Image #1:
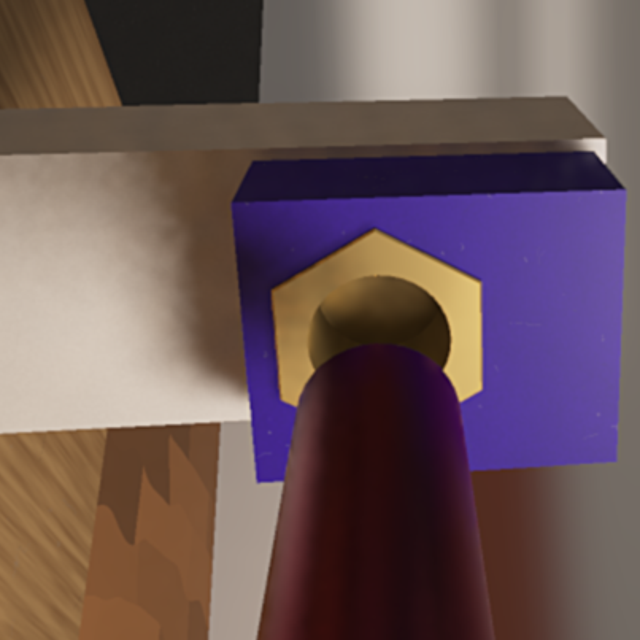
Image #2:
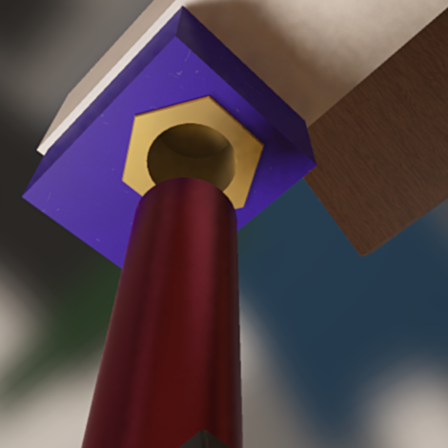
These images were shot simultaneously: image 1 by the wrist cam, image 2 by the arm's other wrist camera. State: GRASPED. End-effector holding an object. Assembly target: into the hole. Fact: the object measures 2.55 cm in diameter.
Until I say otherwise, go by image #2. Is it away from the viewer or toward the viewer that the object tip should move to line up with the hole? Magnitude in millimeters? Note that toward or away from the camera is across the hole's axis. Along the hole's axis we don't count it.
0.0 mm

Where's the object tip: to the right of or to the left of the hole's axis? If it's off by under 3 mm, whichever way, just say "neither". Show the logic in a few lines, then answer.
Tip at (185, 221), hole at (191, 163)
Gap along the axis ≈ 29.2 mm
Pushed straight in, it lands at (191, 164)
Its miss has a component of 0.0 px to the right
Scale that way ≈ 3.47 px/mm
Offset = 0.0 / 3.47 = 0.0 mm
So: neither

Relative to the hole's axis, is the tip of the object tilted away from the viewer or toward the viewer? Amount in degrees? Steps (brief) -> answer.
Tip at (185, 221)
50 mm back along its center line: (170, 381)
If it were straight, that would be at (170, 381)
The difference has a component of 0.0 px toward the viewer
At about 3.9 px/mm, that's 0.0 / 3.9 = 0.0 mm
Its rear end leans asin(0.0 / 50) = 0° that way
So: 0 degrees
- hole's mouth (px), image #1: (379, 342)
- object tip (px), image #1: (379, 418)
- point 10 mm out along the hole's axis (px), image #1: (379, 365)
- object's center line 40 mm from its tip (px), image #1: (377, 579)
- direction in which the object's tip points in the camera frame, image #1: [-0.11, -0.32, 0.94]
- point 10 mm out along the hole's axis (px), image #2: (189, 181)
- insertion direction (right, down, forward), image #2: [0.02, -0.50, 0.86]
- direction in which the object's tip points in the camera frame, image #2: [0.02, -0.50, 0.86]
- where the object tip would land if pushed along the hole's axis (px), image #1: (380, 342)
